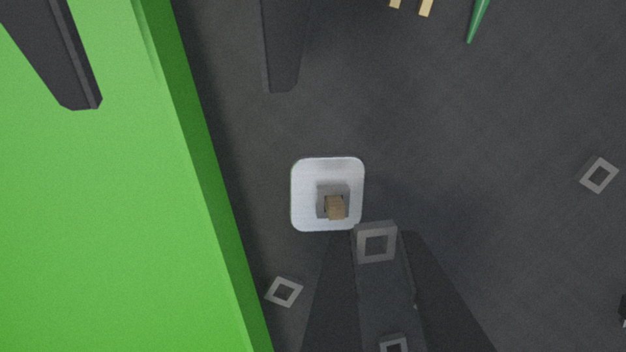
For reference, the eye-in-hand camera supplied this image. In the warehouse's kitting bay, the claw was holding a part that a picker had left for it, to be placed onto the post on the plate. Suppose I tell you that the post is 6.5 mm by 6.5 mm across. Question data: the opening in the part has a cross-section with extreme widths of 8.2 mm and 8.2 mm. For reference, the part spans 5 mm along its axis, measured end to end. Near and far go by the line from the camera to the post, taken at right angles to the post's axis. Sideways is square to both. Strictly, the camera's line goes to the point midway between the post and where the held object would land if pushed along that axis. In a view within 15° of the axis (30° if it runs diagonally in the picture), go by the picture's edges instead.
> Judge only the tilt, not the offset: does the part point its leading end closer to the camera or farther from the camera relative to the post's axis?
Closer

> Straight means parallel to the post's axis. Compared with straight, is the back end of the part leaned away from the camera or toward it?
Away from the camera

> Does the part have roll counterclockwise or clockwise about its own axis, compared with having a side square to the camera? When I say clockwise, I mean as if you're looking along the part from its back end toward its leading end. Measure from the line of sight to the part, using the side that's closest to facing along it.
Clockwise

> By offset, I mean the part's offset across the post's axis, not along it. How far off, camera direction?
1.7 mm too close to the camera.

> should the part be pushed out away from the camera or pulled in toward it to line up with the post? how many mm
pushed out away from the camera, 1.7 mm
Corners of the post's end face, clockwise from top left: (332, 210), (342, 209), (342, 218), (332, 219)
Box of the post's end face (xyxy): [332, 209, 342, 219]
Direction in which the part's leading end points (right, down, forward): [-0.21, -0.47, 0.86]
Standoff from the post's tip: 27.4 mm
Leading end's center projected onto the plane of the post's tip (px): (355, 203)
